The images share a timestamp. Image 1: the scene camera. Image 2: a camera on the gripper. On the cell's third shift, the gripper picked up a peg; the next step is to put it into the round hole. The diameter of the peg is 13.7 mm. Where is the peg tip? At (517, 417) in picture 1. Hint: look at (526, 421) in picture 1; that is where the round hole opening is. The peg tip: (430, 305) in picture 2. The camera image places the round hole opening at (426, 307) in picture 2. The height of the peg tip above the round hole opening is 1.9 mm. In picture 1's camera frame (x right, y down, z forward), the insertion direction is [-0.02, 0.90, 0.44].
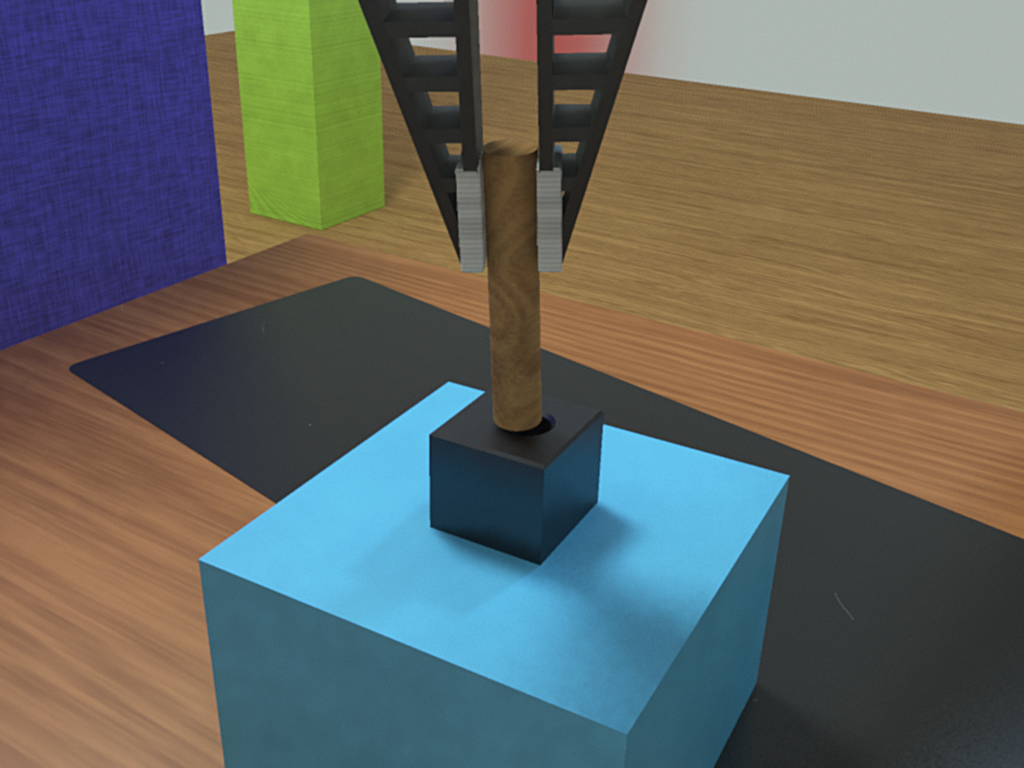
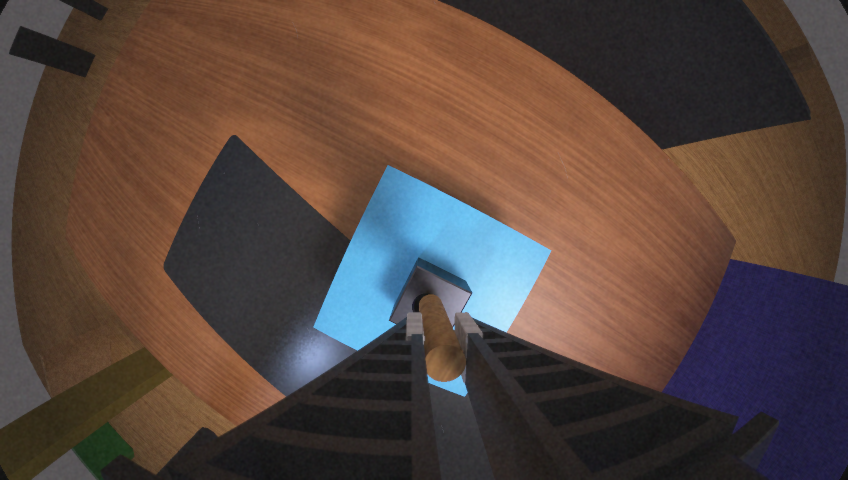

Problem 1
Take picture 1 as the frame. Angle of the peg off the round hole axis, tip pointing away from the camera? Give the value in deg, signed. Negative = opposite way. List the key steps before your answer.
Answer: Tip at (517, 417)
50 mm back along its center line: (513, 255)
If it were straight, that would be at (522, 250)
The difference has a component of 4.5 px nearer to the camera
At about 1.28 px/mm, that's 4.5 / 1.28 = 3.5 mm
Its rear end leans asin(3.5 / 50) = 4° that way, so its tip points further from the camera
=> 4

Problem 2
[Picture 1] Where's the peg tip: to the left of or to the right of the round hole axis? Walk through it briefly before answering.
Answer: Tip at (517, 417), round hole at (526, 421)
Gap along the axis ≈ 1.9 mm
Pushed straight in, it lands at (517, 423)
Its miss has a component of 8.6 px to the left
Scale that way ≈ 3.51 px/mm
Offset = 8.6 / 3.51 = 2.5 mm
=> Left

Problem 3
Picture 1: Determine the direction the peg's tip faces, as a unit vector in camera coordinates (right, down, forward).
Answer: [0.03, 0.87, 0.50]

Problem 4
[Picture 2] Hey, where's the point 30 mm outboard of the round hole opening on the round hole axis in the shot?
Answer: (426, 326)

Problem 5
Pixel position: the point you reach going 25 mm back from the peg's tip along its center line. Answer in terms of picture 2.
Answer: (433, 318)

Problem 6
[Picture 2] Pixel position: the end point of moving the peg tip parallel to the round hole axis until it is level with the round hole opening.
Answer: (430, 304)
